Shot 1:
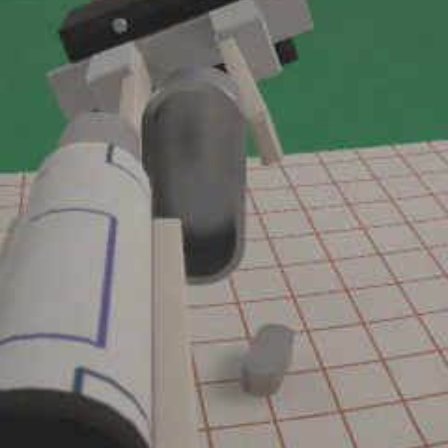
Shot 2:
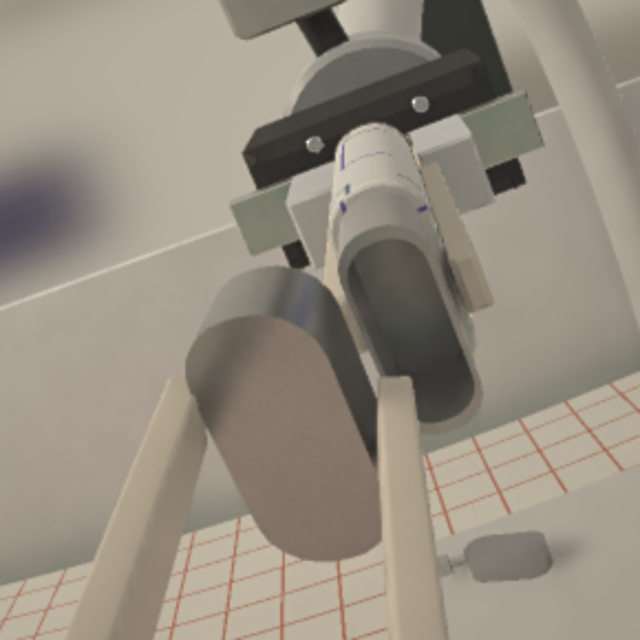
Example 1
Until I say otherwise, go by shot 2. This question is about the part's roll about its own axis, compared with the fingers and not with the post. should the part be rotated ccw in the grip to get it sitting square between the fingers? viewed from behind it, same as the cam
no
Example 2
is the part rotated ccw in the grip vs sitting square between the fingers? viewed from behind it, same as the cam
yes
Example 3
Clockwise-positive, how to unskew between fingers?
+18.9°
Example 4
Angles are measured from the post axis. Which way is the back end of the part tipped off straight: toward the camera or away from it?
The back end is tipped away from the camera.
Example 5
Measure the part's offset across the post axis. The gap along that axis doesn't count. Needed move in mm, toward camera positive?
5.8 mm
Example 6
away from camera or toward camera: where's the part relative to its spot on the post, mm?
away from camera, 5.8 mm
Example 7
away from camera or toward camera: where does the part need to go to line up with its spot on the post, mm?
toward camera, 5.8 mm
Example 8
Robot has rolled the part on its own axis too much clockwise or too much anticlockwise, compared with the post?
clockwise
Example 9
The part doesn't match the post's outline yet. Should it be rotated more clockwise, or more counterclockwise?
It should be rotated more counterclockwise.
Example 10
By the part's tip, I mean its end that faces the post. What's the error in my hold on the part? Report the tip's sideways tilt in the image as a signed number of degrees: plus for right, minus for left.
5.2°
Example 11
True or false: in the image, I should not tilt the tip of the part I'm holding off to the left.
False
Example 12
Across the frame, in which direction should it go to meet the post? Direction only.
right
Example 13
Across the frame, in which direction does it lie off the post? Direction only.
left
